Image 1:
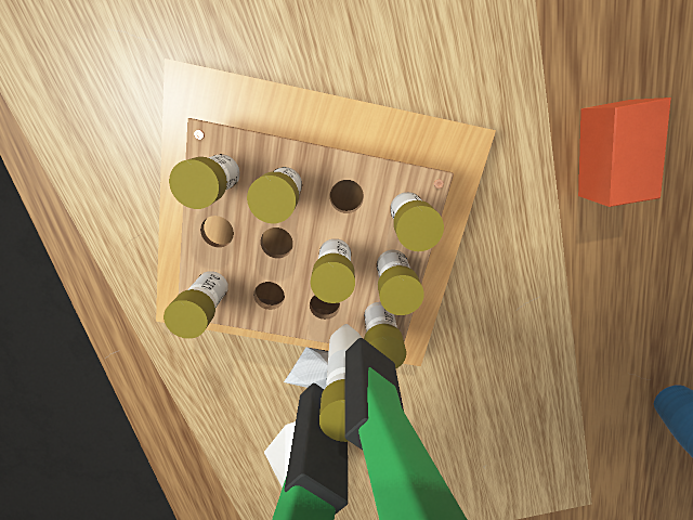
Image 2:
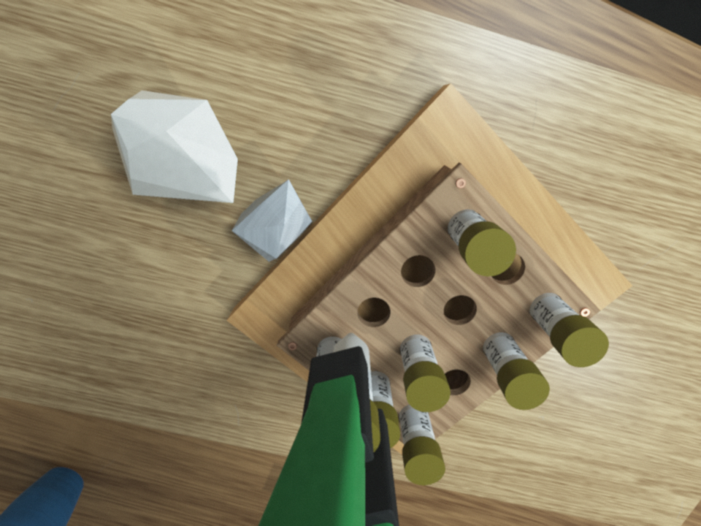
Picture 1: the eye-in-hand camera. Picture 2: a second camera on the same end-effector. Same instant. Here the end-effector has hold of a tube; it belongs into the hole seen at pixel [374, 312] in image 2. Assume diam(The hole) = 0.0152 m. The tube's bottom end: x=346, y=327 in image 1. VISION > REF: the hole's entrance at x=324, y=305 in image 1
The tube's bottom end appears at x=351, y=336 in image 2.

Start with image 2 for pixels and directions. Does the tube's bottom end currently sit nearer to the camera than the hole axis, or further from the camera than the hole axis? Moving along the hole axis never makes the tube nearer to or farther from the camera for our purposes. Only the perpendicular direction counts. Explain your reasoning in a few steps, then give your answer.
Image 2: tip at x=351, y=336, hole at x=374, y=312
Image 1: tip at x=346, y=327, hole at x=324, y=305
Let g be the gap along the axis, d the offset away from image 2's camera, and s the offset to the right in image 2
s ≈ -10.8 mm
In image 2 it looks 9.2 mm out along the axis: 0.46 g + 0.89 d + 0.05 s = 9.2
In image 1 it looks 9.0 mm out along the axis: 0.46 g - 0.6 d - 0.66 s = 9.0
Solving: g = 11.0 mm, d = 5.3 mm
Final answer: Further

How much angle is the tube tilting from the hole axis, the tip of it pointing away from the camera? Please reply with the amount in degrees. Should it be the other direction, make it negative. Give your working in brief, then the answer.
If it were straight, the tube would be seen about 30° from end-on
It's seen about 30° from end-on
Its back end leans 30 - 30 = 0°
Final answer: 0

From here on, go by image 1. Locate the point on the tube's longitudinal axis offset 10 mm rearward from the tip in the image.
x=346, y=338

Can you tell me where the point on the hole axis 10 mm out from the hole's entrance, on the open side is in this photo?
x=323, y=315

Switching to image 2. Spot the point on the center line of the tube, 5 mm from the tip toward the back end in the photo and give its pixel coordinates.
x=351, y=342

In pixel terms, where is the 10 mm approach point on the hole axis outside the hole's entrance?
x=375, y=323

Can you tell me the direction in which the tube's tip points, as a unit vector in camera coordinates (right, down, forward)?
[0.00, -0.35, 0.94]

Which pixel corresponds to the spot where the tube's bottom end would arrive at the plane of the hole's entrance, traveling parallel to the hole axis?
x=351, y=324

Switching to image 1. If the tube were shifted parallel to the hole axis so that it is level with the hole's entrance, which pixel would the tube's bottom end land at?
x=346, y=316

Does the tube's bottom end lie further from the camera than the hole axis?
Yes

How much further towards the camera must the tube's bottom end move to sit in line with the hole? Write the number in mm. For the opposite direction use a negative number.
+5.1
